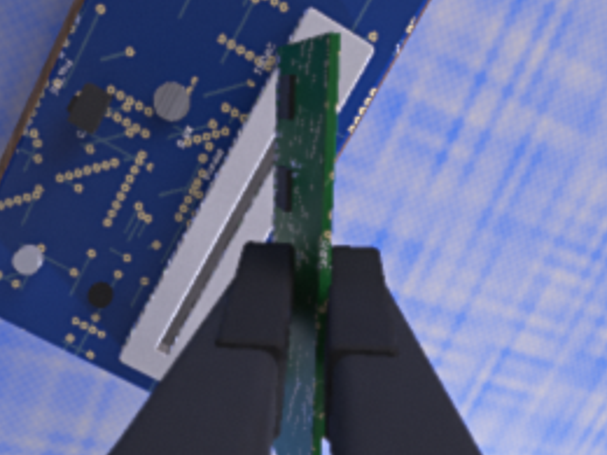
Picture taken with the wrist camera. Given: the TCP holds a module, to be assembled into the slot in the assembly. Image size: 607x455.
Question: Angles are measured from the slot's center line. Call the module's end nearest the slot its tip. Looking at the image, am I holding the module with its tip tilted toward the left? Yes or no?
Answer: Yes
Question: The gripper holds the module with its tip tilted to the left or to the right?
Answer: The tip is tilted to the left.
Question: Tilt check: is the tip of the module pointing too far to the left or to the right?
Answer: left
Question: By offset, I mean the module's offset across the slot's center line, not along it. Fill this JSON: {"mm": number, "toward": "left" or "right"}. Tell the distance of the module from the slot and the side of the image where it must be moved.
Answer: {"mm": 6.5, "toward": "left"}
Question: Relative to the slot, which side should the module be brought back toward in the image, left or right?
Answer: Left
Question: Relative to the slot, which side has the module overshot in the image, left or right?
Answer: Right
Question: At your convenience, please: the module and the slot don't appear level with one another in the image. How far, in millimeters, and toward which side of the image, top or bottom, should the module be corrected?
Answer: Toward the top, 1.7 mm
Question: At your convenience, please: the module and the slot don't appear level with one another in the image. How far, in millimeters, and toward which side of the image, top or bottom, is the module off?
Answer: Toward the bottom, 1.7 mm
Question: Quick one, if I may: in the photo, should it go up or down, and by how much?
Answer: Up, 1.7 mm
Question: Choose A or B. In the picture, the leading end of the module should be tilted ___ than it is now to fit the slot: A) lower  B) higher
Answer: B
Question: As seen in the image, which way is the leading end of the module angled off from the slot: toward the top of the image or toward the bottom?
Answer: bottom
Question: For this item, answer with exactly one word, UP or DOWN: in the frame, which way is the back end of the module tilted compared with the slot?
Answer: UP
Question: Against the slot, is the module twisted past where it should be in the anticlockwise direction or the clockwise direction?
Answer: anticlockwise
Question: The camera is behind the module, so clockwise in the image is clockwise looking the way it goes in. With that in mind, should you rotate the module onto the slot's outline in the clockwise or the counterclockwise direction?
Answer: Rotate it in the clockwise direction.
